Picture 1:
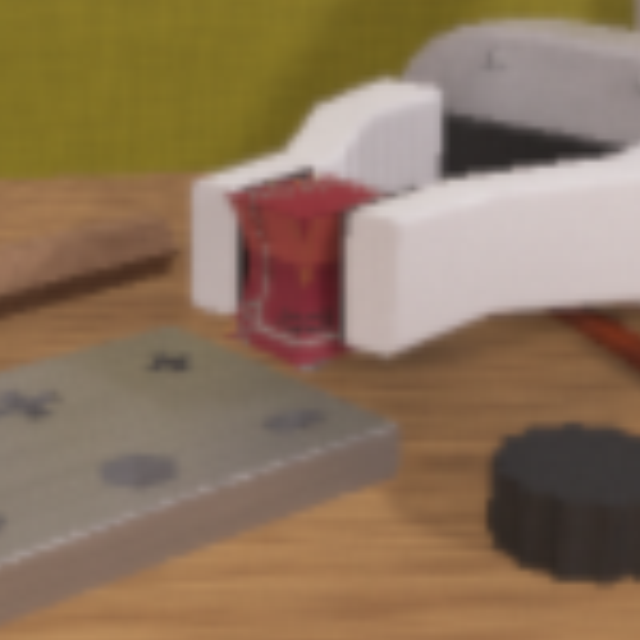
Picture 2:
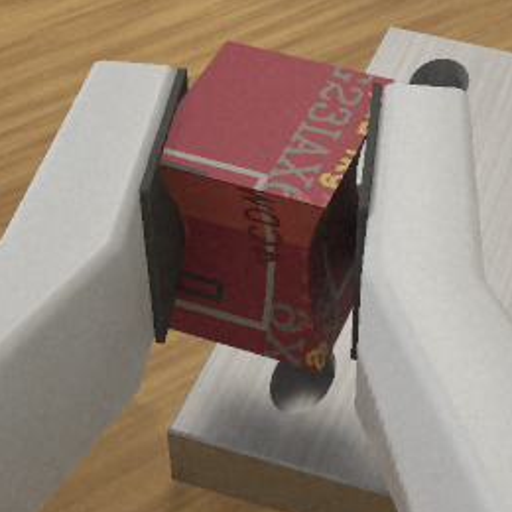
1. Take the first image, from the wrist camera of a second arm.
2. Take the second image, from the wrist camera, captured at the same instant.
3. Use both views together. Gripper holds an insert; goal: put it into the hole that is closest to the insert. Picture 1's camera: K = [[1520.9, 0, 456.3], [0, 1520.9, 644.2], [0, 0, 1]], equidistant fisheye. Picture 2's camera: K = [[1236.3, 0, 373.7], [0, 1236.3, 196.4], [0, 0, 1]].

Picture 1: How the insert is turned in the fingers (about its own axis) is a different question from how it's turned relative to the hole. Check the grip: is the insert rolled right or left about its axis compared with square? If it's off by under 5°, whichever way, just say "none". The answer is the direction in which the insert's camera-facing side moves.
left
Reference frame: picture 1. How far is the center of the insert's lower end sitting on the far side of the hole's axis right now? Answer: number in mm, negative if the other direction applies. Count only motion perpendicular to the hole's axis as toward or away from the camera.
-2
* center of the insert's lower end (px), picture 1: (311, 367)
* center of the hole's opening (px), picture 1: (294, 420)
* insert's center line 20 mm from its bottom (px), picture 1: (313, 256)
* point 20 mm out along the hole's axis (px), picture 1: (296, 312)
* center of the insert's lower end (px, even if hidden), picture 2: (274, 314)
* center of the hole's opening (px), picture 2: (303, 375)
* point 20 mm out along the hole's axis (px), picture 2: (304, 265)
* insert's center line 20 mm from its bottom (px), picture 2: (273, 192)
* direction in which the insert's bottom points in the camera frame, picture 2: [-0.05, 0.74, 0.67]
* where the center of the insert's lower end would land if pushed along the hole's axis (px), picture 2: (275, 372)
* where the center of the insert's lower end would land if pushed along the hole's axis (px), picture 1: (310, 425)
